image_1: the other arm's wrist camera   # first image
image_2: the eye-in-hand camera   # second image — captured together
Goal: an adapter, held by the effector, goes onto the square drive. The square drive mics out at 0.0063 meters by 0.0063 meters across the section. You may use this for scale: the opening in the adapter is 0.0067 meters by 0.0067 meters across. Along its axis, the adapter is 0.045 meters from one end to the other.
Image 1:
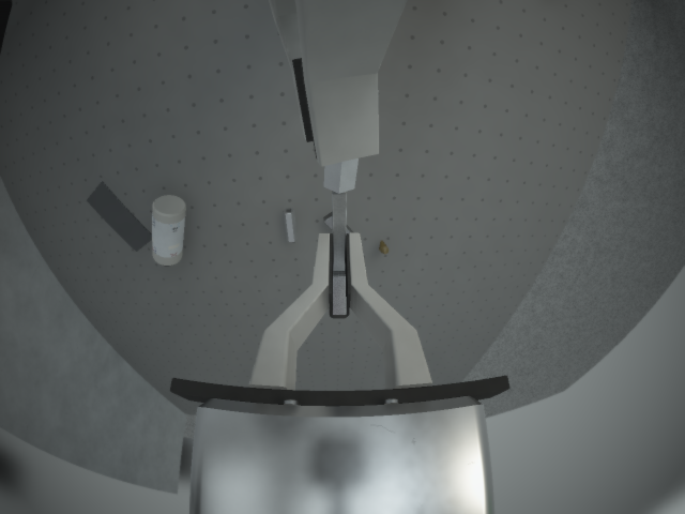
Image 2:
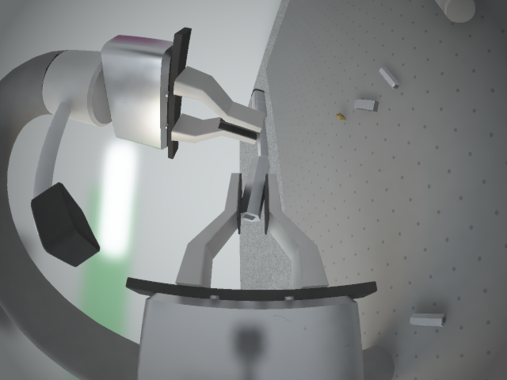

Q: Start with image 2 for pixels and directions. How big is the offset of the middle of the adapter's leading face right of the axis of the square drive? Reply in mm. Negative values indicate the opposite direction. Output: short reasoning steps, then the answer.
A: Leading end at (261, 162), square drive at (263, 158)
Gap along the axis ≈ 4.1 mm
Pushed straight on, it lands at (260, 157)
Its miss has a component of 2.9 px left
Scale that way ≈ 1.33 px/mm
Offset = 2.9 / 1.33 = 2.2 mm
Answer: -2.2
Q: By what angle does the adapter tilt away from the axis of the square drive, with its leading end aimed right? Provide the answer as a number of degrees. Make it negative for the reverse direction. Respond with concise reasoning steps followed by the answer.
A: Leading end at (261, 162)
30 mm back along its center line: (253, 197)
If it were straight, that would be at (263, 197)
The difference has a component of 9.9 px left
At about 1.51 px/mm, that's 9.9 / 1.51 = 6.6 mm
Its back end leans asin(6.6 / 30) = 13° that way, so its leading end points right
Answer: +13
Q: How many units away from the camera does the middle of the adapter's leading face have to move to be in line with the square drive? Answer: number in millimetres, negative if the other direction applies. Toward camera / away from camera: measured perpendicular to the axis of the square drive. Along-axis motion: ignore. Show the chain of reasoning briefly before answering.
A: Image 2: leading end at (261, 162), square drive at (263, 158)
Image 1: leading end at (339, 182), square drive at (339, 188)
Let g be the gap along the axis, d the offset away from image 2's camera, and s the offset to the right in image 2
s ≈ -2.1 mm
In image 2 it looks 2.6 mm out along the axis: 0.78 g + 0.63 d + 0.01 s = 2.6
In image 1 it looks -0.1 mm across the axis (right is positive): 0.92 d - 0.39 s = -0.1
Solving: g = 4.2 mm, d = -1.0 mm
Answer: +1.0
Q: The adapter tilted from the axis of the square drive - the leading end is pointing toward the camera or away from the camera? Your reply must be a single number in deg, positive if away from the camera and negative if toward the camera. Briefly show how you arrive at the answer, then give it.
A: Leading end at (261, 162)
30 mm back along its center line: (253, 197)
If it were straight, that would be at (263, 197)
The difference has a component of 0.5 px toward the camera
At about 0.72 px/mm, that's 0.5 / 0.72 = 0.7 mm
Its back end leans asin(0.7 / 30) = 1° that way, so its leading end points away from the camera
Answer: +1
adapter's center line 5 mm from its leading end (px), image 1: (340, 173)
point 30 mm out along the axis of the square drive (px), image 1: (339, 122)
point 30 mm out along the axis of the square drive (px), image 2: (266, 193)
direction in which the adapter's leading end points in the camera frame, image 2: [0.18, -0.84, 0.51]
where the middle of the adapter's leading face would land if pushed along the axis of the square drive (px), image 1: (339, 191)
